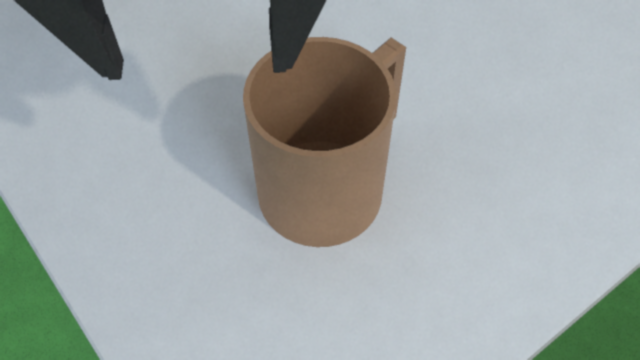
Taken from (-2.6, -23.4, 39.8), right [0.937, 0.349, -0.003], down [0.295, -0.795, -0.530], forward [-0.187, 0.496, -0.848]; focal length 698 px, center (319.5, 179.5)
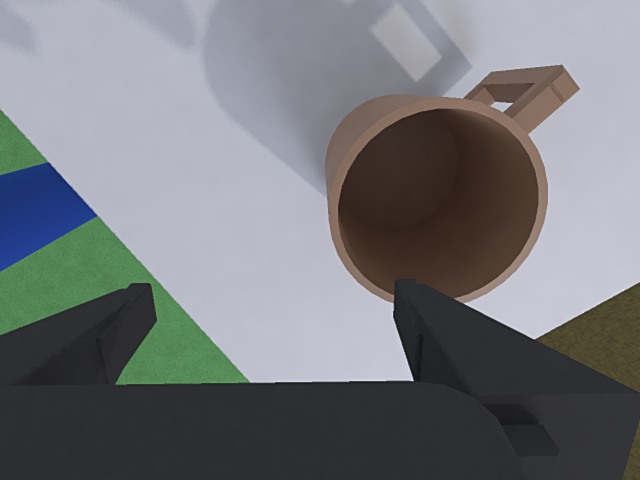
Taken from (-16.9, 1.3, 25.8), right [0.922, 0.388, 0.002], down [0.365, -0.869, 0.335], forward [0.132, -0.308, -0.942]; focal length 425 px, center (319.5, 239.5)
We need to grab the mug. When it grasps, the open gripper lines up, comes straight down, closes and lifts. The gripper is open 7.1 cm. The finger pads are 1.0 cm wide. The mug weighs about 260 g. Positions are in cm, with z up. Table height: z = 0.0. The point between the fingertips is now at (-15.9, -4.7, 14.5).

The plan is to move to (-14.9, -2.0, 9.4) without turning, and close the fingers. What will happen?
It's held firmly, and lifts cleanly.

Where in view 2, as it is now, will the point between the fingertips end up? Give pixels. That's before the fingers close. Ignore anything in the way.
(334, 193)

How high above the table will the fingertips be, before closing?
9.4 cm
